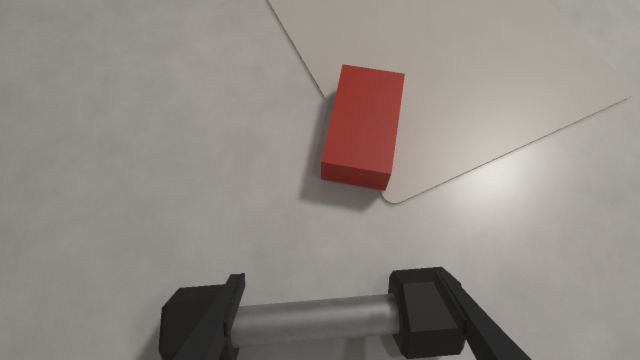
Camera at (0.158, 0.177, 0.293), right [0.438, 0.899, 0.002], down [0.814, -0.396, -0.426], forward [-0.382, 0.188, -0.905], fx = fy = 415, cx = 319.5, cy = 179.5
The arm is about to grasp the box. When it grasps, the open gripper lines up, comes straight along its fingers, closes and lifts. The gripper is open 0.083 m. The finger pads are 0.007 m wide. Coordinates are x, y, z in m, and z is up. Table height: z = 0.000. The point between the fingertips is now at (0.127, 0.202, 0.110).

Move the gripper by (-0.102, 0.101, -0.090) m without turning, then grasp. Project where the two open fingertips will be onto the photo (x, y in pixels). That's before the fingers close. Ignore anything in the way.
(336, 127) and (443, 127)

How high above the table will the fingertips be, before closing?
0.019 m

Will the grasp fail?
Yes.
